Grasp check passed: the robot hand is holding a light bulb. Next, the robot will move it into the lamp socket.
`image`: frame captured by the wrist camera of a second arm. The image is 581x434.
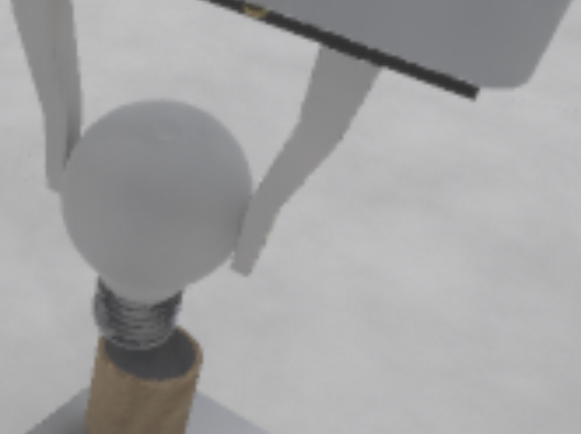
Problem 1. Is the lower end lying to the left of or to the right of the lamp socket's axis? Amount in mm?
Left, 7 mm
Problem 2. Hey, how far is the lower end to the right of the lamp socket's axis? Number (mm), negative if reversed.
-7
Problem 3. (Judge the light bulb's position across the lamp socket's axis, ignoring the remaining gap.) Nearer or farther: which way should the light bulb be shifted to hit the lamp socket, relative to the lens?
Nearer
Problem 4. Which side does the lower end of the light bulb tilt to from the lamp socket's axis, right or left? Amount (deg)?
Right, 0.3 degrees
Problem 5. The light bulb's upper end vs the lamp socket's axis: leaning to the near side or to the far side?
Near side
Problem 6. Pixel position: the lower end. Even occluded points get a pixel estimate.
(134,316)
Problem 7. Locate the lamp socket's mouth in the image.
(150,349)
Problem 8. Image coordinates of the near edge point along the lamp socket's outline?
(144,379)
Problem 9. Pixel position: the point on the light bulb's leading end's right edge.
(173,324)
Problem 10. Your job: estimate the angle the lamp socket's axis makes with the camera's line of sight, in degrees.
50.0 degrees
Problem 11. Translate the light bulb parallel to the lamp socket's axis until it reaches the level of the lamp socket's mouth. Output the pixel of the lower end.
(132,325)
